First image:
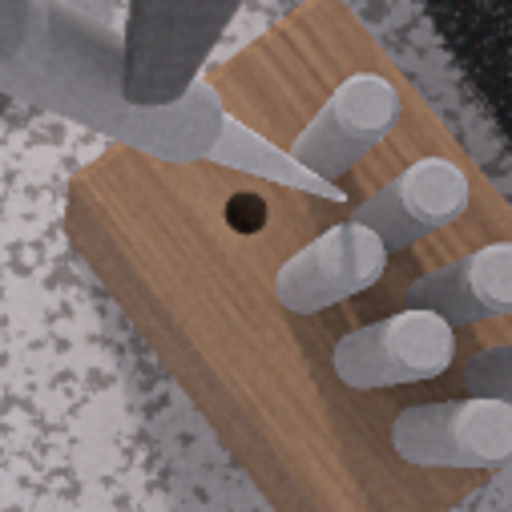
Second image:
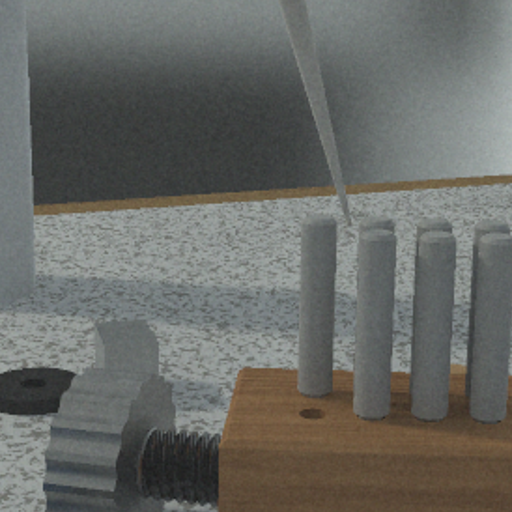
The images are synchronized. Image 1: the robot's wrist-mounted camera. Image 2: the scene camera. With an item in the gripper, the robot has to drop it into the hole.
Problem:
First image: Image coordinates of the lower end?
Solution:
(342, 197)
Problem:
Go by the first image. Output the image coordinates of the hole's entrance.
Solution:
(246, 212)
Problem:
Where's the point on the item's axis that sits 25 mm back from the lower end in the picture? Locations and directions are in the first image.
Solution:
(280, 167)
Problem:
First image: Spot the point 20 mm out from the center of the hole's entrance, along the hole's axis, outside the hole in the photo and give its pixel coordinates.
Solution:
(263, 193)
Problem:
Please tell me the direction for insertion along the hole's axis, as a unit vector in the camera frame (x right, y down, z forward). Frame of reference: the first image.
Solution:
[0.00, 0.20, 0.98]
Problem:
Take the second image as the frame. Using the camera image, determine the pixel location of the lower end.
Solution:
(350, 226)
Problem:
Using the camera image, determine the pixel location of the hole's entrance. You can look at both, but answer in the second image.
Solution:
(313, 413)
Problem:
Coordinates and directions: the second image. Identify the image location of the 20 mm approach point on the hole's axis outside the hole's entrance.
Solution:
(315, 324)
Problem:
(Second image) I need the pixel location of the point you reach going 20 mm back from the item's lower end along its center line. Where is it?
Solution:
(328, 142)
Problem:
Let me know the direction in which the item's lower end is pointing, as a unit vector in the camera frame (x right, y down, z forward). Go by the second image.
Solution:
[0.21, 0.81, 0.54]
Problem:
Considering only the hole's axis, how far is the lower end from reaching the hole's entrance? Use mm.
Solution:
40.7 mm
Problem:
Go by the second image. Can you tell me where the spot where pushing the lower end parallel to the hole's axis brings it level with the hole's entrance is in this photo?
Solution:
(344, 409)
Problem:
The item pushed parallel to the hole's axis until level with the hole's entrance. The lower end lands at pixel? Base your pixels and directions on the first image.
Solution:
(294, 237)
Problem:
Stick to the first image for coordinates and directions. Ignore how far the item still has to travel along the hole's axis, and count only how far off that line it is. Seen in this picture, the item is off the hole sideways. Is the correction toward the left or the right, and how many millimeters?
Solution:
Toward the left, 6.5 mm
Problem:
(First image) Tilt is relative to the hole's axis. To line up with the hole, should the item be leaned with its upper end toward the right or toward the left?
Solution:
Its upper end should be leaned toward the right.
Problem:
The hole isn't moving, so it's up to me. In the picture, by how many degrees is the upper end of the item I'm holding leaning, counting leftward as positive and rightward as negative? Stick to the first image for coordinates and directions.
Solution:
23°
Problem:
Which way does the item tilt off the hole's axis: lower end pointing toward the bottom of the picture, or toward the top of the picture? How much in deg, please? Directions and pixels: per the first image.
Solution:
0 degrees
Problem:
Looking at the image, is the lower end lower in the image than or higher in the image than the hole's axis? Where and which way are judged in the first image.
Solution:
lower
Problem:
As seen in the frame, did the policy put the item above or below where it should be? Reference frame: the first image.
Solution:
Below
